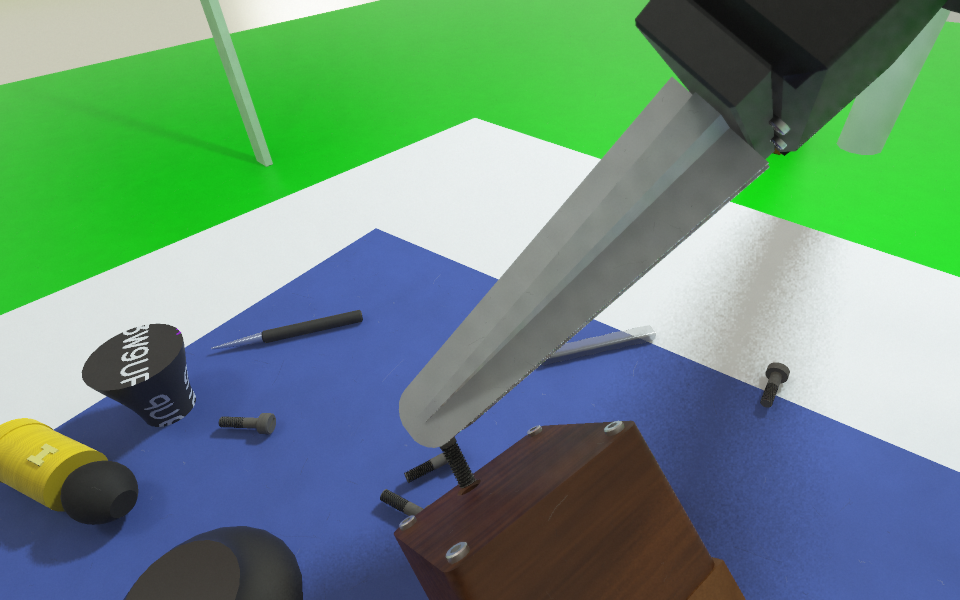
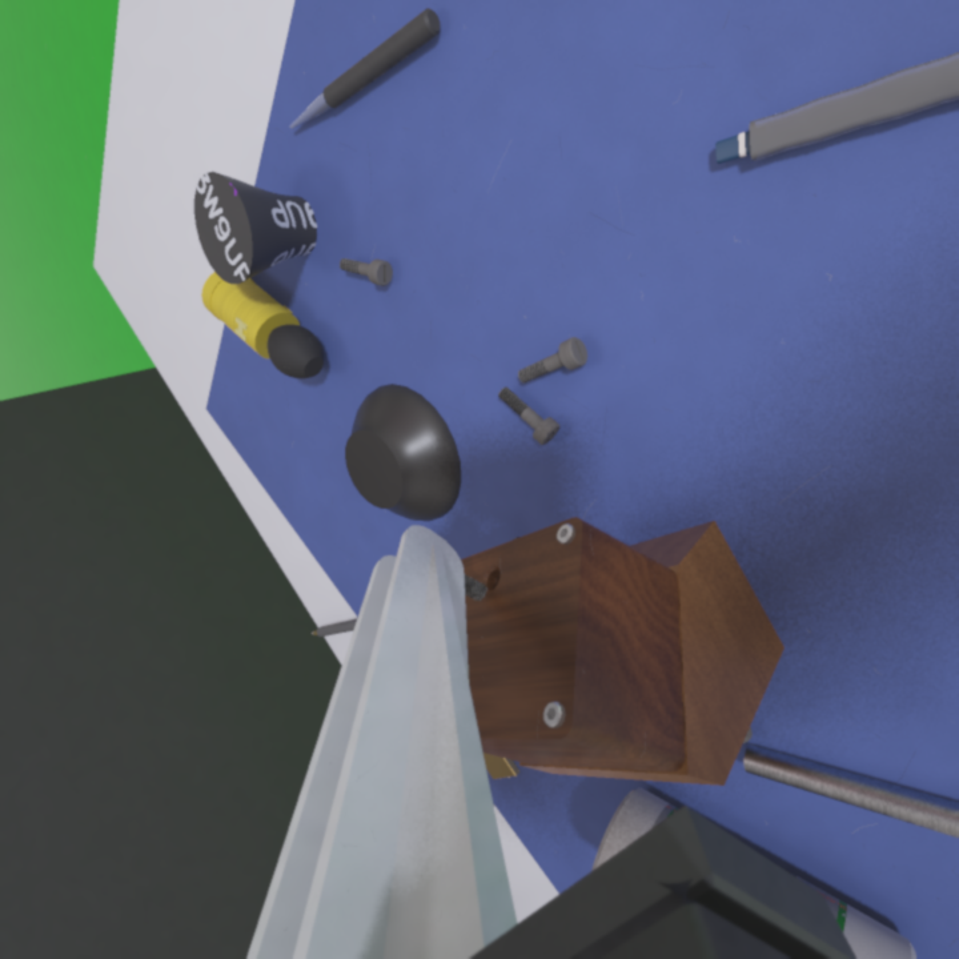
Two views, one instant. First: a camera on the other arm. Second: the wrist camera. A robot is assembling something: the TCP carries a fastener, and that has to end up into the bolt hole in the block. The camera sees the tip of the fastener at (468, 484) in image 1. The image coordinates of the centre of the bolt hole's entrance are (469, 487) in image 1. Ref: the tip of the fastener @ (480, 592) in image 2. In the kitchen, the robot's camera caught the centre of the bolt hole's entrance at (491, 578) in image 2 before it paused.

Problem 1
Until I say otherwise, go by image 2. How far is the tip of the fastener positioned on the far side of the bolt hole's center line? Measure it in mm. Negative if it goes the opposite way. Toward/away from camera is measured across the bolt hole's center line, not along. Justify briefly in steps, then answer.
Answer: Image 2: tip at (480, 592), bolt hole at (491, 578)
Image 1: tip at (468, 484), bolt hole at (469, 487)
Let g be the gap along the axis, d the offset away from image 2's camera, and s the offset downward in image 2
s ≈ 5.5 mm
In image 2 it looks 1.4 mm out along the axis: 0.83 g + 0.56 d - 0.01 s = 1.4
In image 1 it looks 0.3 mm across the axis (right is positive): -0.99 d - 0.17 s = 0.3
Solving: g = 2.6 mm, d = -1.2 mm
=> -1.2
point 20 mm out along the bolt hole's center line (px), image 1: (440, 435)
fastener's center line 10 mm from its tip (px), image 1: (454, 456)
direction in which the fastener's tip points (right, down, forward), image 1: [0.46, 0.88, -0.09]
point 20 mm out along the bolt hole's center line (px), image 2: (443, 557)
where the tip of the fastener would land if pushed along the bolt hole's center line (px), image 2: (486, 595)
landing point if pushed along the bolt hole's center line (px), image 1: (472, 491)

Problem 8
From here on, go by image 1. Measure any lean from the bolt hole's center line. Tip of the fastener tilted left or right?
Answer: Left

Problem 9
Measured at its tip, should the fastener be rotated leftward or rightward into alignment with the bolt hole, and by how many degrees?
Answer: Rightward, 2°

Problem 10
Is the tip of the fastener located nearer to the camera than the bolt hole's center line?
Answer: yes

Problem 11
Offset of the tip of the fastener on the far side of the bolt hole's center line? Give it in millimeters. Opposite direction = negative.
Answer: -5.7
